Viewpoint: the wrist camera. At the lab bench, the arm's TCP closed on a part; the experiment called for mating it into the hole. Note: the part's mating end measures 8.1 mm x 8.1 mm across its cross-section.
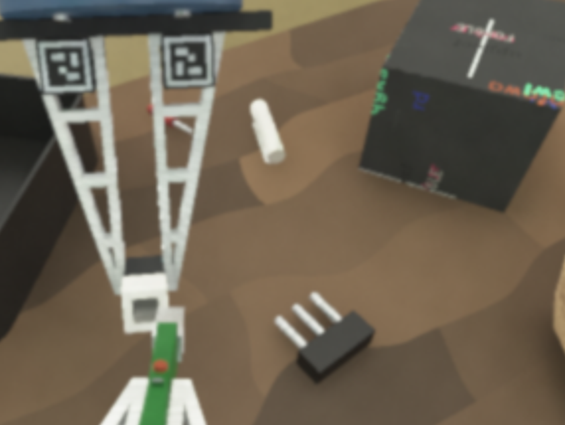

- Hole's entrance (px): x=145, y=310
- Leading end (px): x=171, y=318
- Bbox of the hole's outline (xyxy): [131, 297, 160, 324]
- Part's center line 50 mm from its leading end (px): x=156, y=421
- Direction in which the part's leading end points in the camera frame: [0.02, -0.36, 0.93]
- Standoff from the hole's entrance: 8.4 mm
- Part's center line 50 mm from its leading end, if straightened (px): x=182, y=396
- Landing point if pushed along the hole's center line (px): x=170, y=309

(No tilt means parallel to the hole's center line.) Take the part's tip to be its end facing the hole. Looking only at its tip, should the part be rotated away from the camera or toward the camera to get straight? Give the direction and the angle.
Away from the camera, 6.8°

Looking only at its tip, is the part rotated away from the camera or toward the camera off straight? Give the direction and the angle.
Toward the camera, 6.8°

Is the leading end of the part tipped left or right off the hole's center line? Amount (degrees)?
Right, 7.2°

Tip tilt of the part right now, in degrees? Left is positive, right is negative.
-7.2°
